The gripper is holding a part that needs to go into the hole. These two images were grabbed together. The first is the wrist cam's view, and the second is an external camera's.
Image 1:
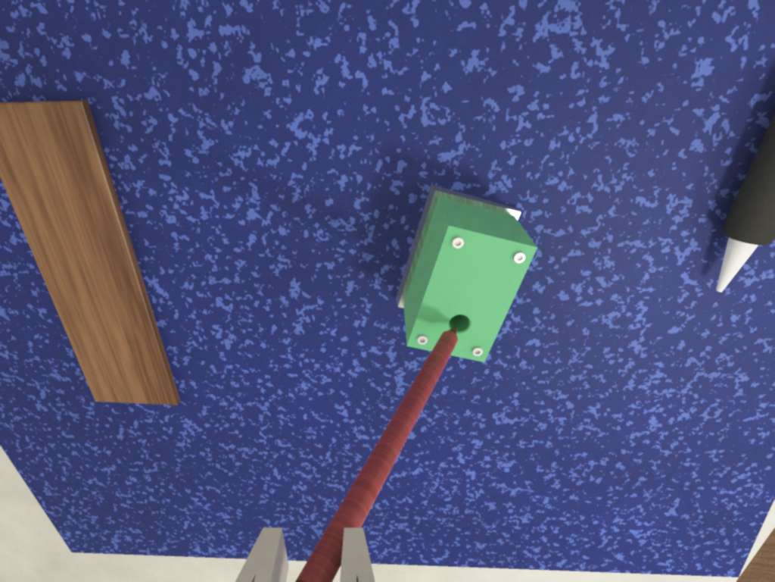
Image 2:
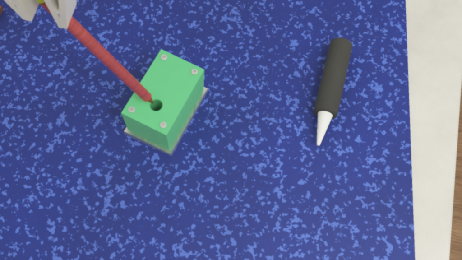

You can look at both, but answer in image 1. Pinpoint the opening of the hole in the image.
(459, 324)
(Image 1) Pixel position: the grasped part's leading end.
(455, 326)
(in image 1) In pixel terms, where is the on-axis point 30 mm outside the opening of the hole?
(471, 369)
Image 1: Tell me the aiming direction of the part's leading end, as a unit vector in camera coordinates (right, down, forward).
[0.41, -0.43, 0.80]
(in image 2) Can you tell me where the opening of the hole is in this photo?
(156, 104)
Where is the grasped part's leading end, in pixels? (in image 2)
(153, 103)
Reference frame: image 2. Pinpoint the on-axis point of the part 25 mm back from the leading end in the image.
(135, 86)
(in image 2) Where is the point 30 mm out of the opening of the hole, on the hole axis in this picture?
(152, 87)
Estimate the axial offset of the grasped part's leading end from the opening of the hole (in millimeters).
2.2
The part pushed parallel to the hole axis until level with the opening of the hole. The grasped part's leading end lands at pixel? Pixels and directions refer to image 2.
(153, 104)
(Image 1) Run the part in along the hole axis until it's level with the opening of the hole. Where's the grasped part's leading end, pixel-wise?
(455, 323)
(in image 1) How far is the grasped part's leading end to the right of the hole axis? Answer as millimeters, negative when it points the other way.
-1.8
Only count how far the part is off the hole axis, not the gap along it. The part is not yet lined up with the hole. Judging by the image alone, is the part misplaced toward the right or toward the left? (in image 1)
Toward the left
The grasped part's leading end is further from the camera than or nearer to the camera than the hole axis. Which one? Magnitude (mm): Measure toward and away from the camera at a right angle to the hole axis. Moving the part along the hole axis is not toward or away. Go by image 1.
0.6 mm nearer
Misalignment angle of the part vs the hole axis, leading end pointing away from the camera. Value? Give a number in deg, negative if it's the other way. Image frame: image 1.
8.0
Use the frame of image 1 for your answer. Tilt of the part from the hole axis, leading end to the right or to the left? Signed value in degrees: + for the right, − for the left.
22.9
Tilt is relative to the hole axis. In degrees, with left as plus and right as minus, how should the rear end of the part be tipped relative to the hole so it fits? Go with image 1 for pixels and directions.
-22.9°
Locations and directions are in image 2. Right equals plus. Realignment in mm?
1.6 mm
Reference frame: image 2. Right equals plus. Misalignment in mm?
-1.6 mm
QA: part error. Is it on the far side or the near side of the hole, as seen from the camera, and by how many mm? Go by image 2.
Far side, 0.9 mm
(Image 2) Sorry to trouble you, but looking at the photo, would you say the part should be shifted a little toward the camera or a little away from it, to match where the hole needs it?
toward
